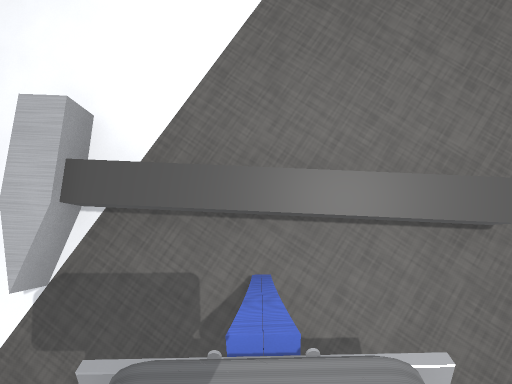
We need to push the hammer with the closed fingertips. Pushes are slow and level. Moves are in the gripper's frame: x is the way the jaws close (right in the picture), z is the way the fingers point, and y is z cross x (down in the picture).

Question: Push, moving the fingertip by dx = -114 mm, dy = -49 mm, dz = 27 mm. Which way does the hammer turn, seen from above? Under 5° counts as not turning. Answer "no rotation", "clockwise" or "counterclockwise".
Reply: no rotation

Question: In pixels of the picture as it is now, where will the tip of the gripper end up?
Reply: (64, 184)
